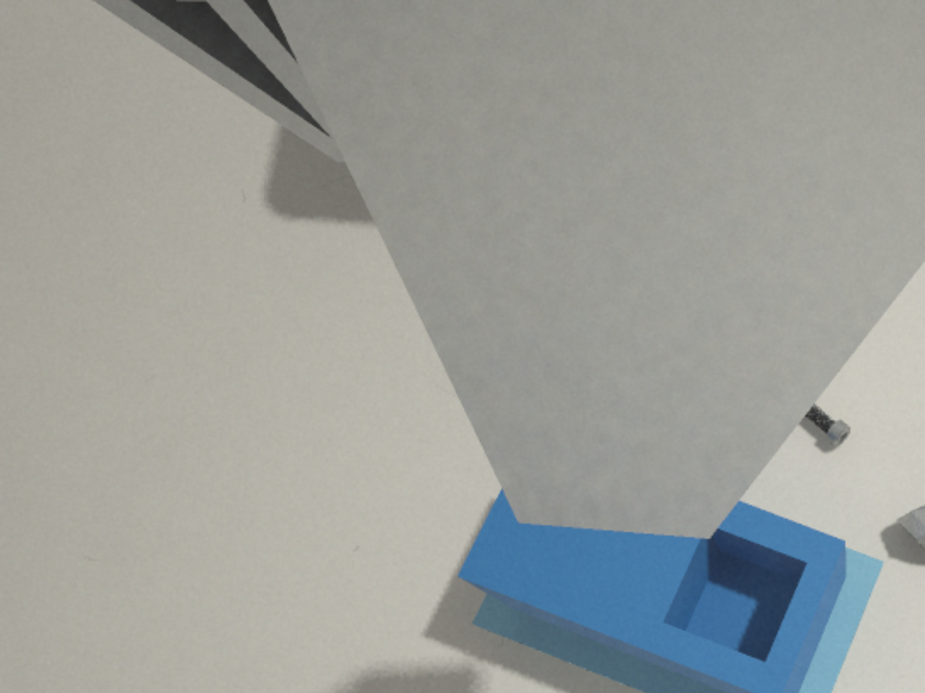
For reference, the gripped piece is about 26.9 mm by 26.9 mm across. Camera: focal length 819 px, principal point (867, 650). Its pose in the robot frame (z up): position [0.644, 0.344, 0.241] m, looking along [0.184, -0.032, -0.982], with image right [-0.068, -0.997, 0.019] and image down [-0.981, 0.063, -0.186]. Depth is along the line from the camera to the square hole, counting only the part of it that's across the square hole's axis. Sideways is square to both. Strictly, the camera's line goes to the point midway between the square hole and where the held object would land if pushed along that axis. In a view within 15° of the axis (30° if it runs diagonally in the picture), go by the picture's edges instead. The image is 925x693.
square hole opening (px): (735, 592)
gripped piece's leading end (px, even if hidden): (620, 443)
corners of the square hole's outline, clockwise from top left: (707, 524), (807, 562), (765, 662), (663, 622)
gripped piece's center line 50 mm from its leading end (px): (636, 290)
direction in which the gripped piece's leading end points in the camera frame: [-0.31, 0.04, 0.95]
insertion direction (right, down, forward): [-0.02, 0.19, 0.98]
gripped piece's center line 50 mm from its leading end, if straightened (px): (466, 200)
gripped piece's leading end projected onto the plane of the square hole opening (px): (715, 592)
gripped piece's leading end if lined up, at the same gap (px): (655, 443)

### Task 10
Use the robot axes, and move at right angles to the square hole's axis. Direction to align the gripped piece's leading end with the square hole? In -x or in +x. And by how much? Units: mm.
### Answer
-x, 0.3 mm

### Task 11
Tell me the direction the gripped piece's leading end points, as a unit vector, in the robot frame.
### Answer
[0.16, 0.29, -0.95]

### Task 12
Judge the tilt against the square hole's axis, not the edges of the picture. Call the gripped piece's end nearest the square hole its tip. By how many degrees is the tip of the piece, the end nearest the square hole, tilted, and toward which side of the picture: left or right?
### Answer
10.5° to the left

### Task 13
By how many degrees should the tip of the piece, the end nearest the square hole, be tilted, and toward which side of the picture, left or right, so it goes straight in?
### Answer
10.5° to the right

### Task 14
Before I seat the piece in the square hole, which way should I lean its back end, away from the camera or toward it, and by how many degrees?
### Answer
Away from the camera, by 16.0 degrees.

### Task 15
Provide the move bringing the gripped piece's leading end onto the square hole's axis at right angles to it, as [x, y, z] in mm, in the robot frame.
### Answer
[-0.3, -5.1, 0.0]

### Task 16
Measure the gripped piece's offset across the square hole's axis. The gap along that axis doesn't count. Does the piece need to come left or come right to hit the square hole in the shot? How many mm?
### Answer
Right, 4.4 mm

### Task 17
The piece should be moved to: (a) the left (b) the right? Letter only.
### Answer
b

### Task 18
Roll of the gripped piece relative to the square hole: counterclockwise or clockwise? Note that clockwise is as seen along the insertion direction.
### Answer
counterclockwise
